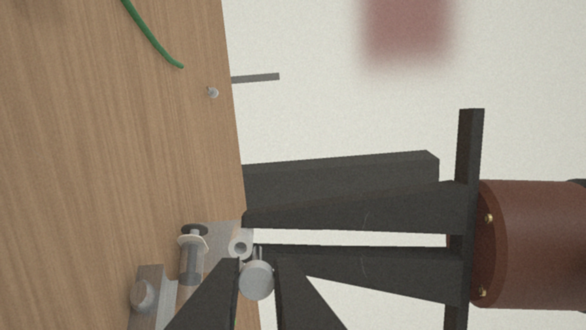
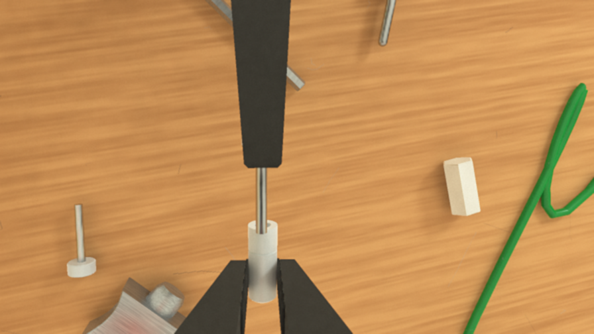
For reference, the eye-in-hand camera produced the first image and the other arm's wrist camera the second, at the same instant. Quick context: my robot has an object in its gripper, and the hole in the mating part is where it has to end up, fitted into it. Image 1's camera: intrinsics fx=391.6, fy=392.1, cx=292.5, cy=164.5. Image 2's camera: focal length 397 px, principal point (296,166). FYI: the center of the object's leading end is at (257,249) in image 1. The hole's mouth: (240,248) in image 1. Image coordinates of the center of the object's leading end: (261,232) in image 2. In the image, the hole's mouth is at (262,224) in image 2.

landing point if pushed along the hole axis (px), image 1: (257,249)
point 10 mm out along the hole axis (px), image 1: (239,255)
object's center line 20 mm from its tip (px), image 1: (257,265)
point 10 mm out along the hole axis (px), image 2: (262,199)

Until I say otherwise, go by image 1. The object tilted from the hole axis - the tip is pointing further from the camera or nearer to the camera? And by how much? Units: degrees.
0°
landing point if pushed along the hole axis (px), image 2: (261,232)

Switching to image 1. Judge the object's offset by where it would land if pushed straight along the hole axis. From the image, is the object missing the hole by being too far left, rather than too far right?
No

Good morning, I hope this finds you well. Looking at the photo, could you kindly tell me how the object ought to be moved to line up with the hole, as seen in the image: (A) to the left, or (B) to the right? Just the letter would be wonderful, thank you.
A
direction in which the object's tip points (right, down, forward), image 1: [-0.08, -0.12, 0.99]
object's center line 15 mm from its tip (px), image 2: (261,191)

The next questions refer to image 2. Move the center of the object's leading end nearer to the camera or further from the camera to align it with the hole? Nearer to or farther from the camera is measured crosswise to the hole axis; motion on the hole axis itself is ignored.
further

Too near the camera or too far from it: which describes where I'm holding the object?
Too near the camera.
